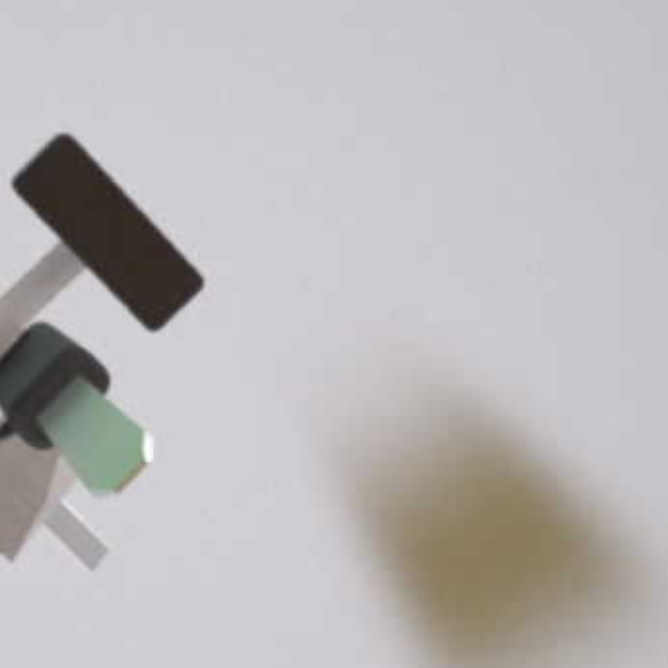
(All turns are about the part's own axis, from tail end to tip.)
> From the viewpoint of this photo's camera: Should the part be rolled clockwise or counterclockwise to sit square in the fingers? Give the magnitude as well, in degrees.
Clockwise, 2°
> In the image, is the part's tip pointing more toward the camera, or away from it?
Toward
